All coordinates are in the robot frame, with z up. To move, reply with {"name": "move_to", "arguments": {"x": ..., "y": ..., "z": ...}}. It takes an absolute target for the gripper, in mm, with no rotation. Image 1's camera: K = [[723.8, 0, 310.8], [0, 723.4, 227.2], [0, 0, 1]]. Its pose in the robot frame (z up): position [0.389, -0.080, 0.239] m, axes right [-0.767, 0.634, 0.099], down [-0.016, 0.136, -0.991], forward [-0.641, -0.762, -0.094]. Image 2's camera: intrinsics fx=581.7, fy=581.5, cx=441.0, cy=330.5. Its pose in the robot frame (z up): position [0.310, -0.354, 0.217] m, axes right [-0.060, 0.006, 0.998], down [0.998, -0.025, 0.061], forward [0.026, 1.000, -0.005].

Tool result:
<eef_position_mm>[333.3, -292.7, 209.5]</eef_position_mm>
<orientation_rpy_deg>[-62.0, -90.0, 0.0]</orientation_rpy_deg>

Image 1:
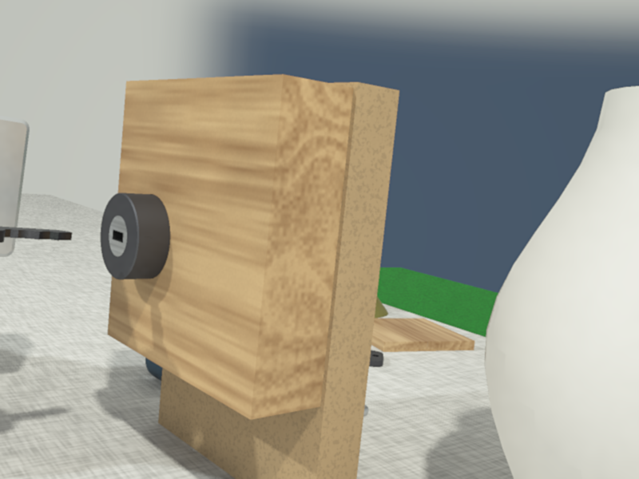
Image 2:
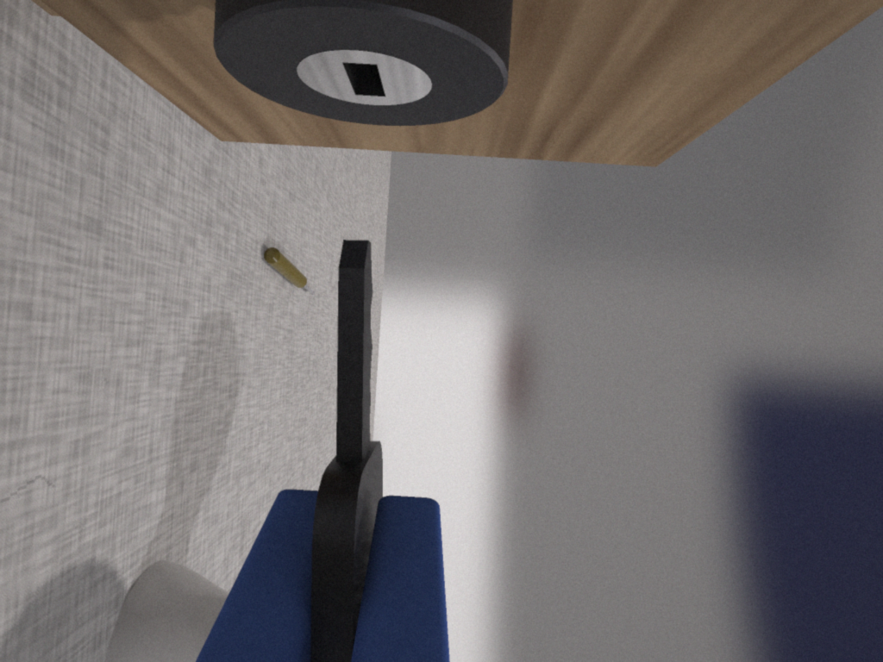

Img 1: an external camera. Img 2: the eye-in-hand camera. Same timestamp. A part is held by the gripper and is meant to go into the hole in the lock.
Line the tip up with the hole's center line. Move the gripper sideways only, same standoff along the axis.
{"name": "move_to", "arguments": {"x": 333.3, "y": -293.4, "z": 209.5}}
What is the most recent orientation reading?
[-62.0, -90.0, 0.0]
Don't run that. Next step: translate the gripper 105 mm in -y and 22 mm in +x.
{"name": "move_to", "arguments": {"x": 355.3, "y": -397.7, "z": 209.5}}
